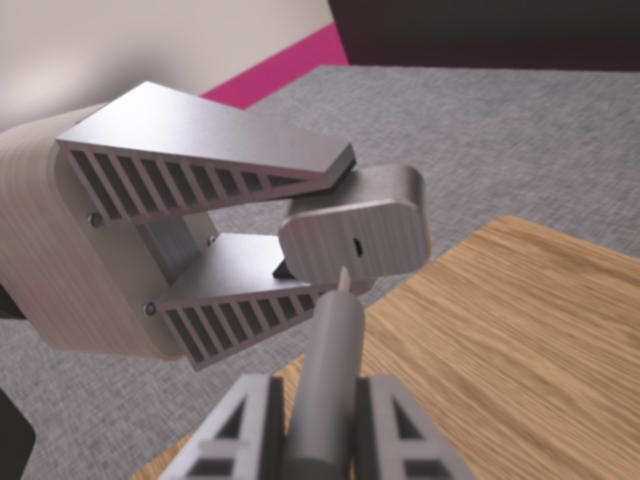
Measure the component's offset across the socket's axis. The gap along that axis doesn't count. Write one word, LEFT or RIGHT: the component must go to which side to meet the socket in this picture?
RIGHT
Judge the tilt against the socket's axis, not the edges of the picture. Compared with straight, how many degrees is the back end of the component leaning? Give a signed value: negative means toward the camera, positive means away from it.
-5°
